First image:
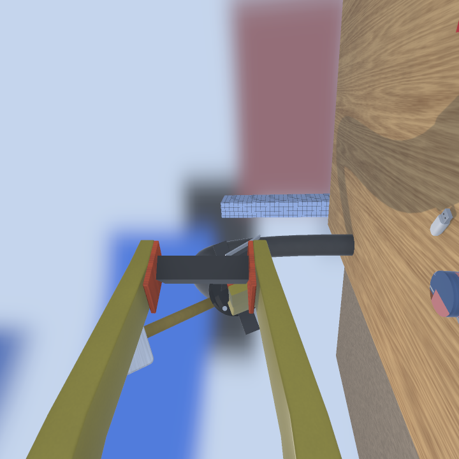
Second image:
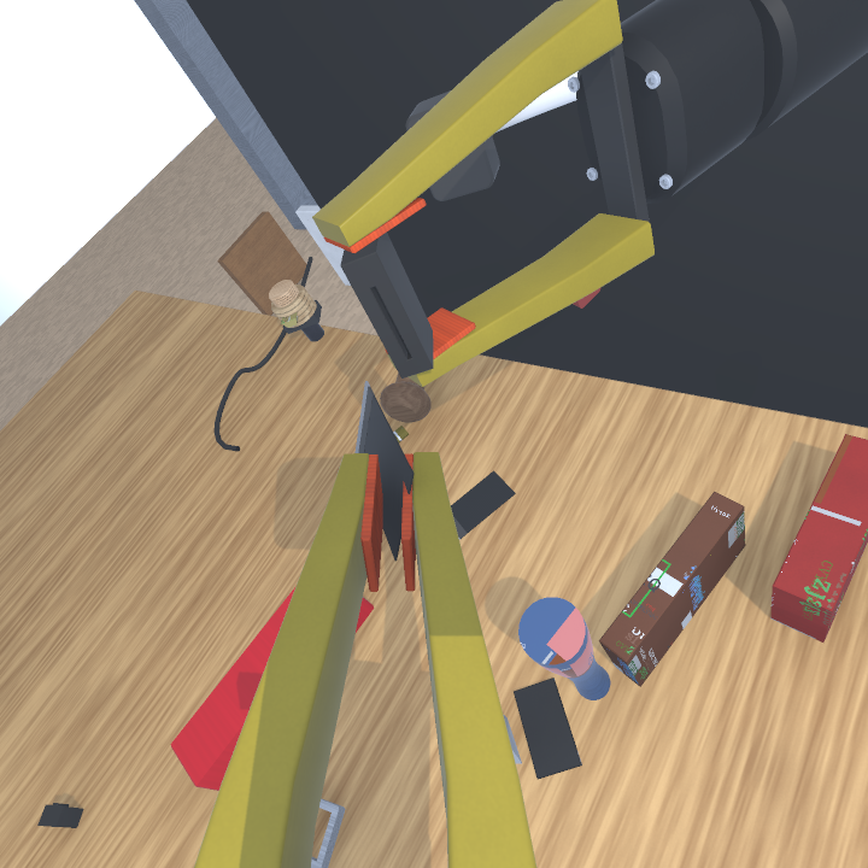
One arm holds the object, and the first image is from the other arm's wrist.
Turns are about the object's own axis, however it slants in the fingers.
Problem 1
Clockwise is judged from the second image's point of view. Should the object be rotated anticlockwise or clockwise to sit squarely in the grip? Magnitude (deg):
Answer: Anticlockwise, 12.3°
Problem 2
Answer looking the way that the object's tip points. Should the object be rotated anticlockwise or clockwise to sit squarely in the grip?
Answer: Anticlockwise
